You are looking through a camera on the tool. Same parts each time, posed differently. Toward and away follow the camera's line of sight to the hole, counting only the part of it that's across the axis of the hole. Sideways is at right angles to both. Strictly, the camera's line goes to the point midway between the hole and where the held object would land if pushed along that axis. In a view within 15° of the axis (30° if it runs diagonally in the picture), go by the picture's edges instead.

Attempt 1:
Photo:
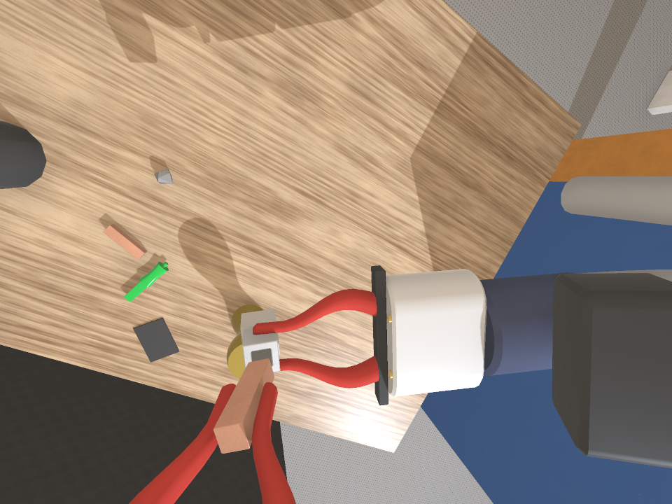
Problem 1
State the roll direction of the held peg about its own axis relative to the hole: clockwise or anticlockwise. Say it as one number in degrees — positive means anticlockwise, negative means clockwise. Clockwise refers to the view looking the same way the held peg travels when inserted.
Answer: 10

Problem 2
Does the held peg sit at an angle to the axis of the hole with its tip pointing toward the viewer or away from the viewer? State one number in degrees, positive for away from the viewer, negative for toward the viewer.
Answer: 0

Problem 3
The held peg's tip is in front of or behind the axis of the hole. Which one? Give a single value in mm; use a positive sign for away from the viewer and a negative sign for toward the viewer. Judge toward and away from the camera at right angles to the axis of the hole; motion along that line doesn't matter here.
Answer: -9
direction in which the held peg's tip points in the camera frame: [0.02, -0.20, 0.98]

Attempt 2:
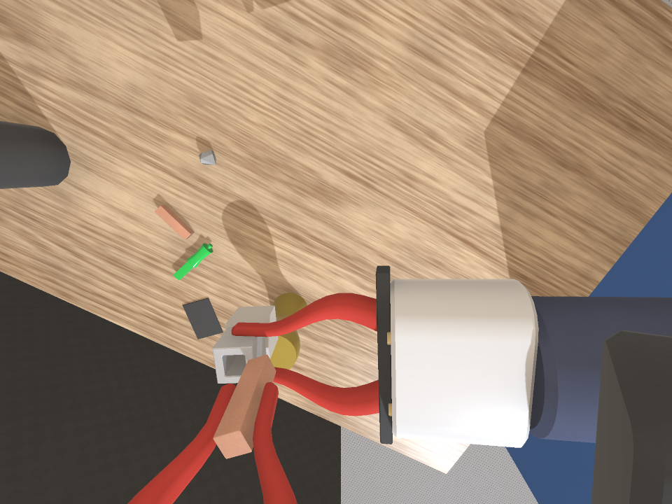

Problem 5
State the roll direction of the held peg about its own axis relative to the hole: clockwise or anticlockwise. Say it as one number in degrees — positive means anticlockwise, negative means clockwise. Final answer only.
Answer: 18

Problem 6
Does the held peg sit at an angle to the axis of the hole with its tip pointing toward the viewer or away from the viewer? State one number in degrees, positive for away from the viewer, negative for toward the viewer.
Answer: -5

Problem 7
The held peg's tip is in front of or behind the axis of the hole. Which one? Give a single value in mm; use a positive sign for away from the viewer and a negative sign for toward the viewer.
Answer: -6
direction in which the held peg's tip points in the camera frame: [0.03, -0.31, 0.95]

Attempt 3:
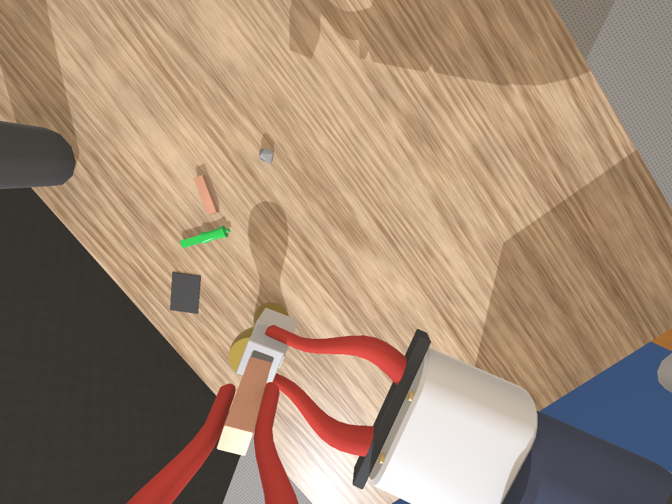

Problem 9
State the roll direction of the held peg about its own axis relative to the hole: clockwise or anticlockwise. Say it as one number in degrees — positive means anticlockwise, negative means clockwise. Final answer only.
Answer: 3

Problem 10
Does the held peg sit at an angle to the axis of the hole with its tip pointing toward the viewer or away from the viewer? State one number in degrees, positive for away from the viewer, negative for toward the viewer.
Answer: -4

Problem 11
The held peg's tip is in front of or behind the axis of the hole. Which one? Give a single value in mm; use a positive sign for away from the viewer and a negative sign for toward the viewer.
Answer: -2
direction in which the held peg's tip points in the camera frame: [-0.05, -0.24, 0.97]

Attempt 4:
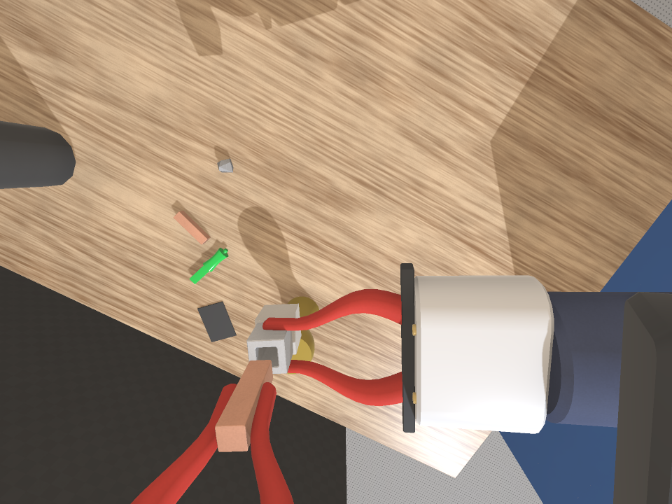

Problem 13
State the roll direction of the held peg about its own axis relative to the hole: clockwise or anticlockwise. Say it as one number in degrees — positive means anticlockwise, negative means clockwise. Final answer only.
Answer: 0

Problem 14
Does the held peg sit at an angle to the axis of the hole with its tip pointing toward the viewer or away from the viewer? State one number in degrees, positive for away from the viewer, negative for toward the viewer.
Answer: 0

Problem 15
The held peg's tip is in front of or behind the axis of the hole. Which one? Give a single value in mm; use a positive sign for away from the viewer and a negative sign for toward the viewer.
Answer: 0
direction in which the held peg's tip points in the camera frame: [0.02, -0.20, 0.98]
